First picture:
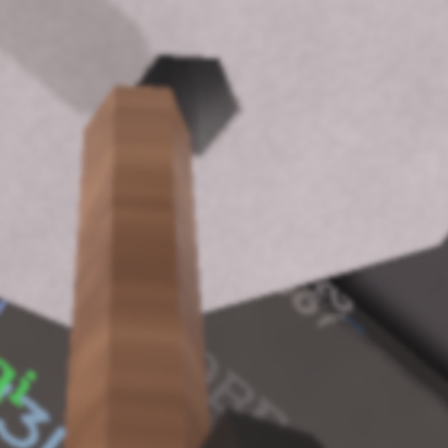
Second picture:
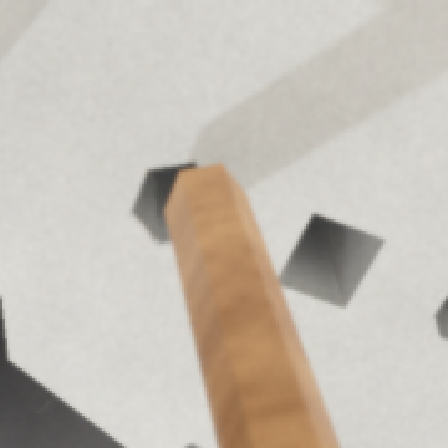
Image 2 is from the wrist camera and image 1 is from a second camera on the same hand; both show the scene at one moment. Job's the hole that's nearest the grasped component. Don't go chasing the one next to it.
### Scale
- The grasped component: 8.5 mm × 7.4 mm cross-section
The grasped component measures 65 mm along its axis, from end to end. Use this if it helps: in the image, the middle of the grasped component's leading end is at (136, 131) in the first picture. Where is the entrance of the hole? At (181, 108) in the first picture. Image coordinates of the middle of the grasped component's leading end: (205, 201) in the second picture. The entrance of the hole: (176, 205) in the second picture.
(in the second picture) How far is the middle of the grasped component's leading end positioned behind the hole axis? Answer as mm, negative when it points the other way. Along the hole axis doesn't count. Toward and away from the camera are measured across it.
-3.2
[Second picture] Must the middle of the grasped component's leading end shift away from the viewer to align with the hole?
yes
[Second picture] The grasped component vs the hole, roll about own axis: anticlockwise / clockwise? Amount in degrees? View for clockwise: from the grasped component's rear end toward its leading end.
anticlockwise, 1°
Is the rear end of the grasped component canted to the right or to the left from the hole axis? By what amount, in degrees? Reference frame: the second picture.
right, 4°
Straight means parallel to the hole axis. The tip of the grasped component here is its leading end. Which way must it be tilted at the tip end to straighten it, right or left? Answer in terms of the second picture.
right
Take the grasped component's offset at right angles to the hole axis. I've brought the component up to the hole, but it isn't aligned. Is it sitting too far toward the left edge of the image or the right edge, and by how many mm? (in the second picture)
The right edge, 3.1 mm
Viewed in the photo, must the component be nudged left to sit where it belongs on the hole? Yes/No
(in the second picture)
Yes
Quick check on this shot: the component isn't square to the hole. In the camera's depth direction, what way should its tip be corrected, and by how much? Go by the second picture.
Toward the camera, 2°
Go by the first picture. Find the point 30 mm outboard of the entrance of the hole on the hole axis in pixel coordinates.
(218, 311)
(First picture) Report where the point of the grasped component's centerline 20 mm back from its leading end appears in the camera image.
(137, 257)
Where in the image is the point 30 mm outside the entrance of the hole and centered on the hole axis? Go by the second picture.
(190, 361)
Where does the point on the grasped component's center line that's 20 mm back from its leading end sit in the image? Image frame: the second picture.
(233, 295)
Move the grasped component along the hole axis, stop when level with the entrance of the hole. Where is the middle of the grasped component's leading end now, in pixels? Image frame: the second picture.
(201, 172)
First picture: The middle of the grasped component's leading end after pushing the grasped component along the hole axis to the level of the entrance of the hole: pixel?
(131, 93)
